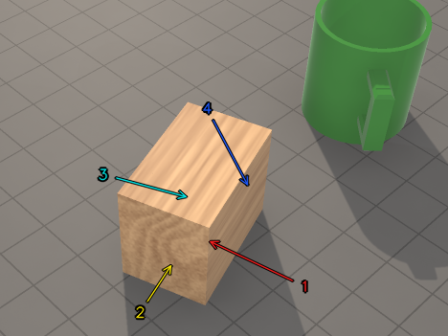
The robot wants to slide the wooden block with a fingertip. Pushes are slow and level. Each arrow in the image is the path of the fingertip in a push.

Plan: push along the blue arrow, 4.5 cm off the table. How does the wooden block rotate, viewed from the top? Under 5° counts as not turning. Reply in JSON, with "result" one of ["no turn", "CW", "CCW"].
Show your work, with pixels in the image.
The push goes from (213, 120) to (247, 184).
In the image, it goes mostly down.
The center of mass is at (196, 201). Projected to the push's height, it's at (196, 187).
The push's line passes right of the center of mass.
Pushing down, right of the center of mass, turns it clockwise.
Answer: {"result": "CW"}
